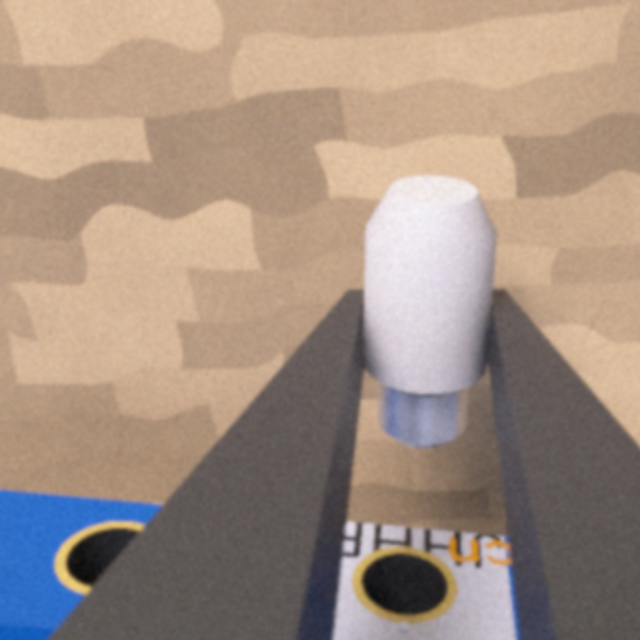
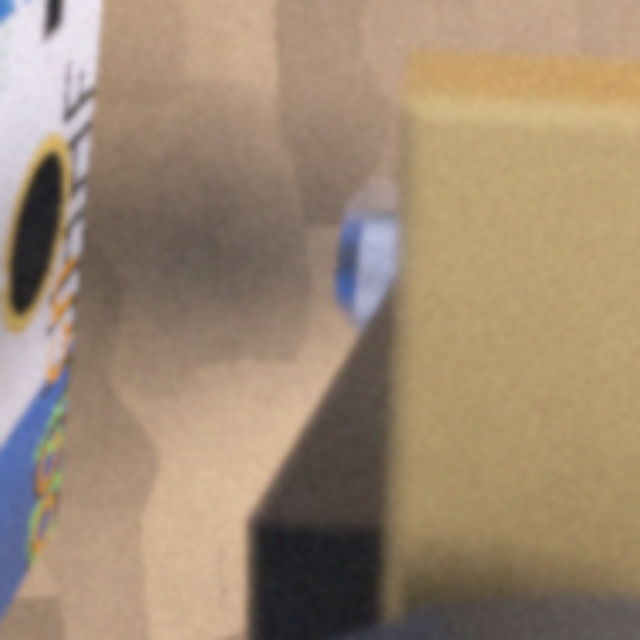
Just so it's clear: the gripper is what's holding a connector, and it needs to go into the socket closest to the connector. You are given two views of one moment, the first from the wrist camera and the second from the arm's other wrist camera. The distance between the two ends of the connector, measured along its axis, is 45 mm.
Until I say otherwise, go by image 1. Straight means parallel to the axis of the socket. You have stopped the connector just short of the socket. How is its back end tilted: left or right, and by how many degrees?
Left, 3.7°
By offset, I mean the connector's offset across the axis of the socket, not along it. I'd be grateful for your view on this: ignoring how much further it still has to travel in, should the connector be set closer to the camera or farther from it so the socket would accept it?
closer
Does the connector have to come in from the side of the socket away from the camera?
Yes
